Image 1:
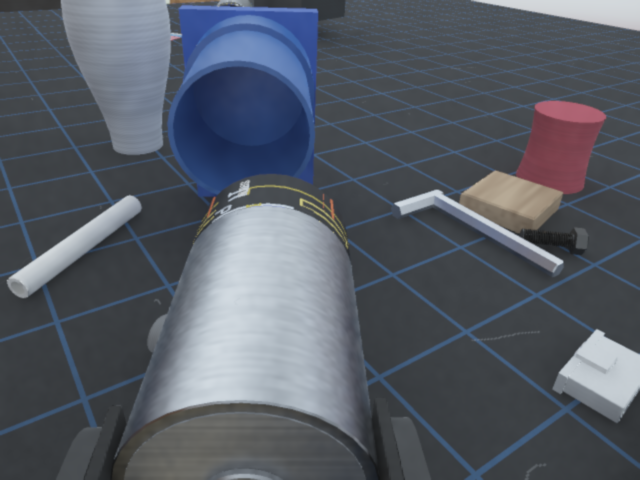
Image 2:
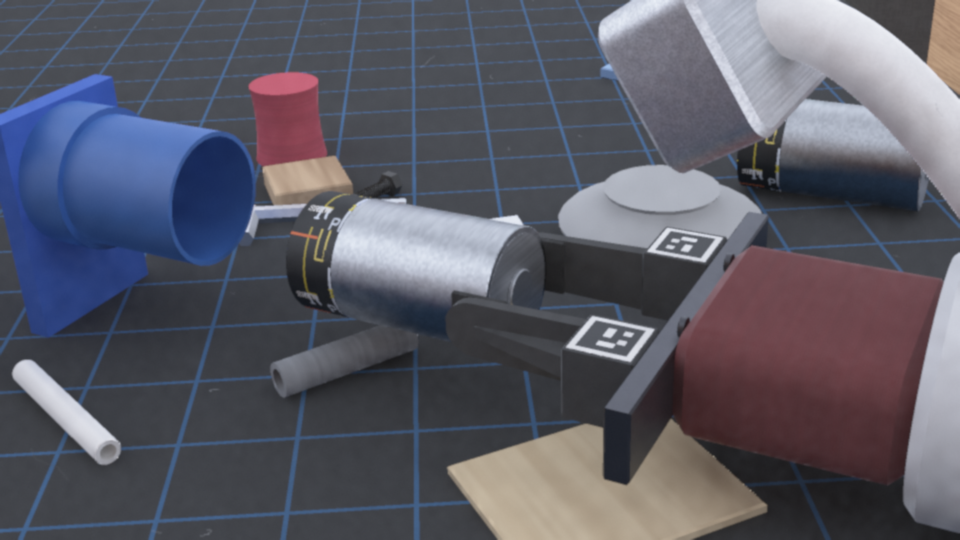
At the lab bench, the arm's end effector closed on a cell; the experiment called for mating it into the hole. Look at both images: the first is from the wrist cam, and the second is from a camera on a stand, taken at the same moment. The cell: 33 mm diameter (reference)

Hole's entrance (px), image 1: (242, 135)
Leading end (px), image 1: (273, 240)
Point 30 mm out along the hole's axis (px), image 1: (233, 188)
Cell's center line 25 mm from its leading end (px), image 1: (266, 311)
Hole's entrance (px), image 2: (214, 199)
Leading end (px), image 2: (322, 250)
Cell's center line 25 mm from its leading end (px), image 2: (398, 265)
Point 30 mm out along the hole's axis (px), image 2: (304, 216)
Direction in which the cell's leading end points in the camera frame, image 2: [-0.87, -0.18, 0.47]
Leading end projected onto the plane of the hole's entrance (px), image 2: (238, 232)
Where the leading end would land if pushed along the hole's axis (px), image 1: (275, 184)
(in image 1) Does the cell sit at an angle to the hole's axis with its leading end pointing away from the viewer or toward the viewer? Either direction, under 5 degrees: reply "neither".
neither
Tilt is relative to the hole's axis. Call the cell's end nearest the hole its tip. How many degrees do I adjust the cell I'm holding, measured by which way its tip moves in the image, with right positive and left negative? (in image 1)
-3°
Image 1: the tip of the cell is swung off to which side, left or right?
right
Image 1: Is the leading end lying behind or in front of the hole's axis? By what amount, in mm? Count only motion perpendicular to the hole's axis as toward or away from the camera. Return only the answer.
Behind, 12.9 mm
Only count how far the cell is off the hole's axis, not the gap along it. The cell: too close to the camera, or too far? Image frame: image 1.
Too far
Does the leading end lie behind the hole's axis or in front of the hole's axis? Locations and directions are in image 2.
Behind
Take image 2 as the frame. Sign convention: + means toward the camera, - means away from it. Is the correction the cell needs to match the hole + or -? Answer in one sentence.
The correction is +.
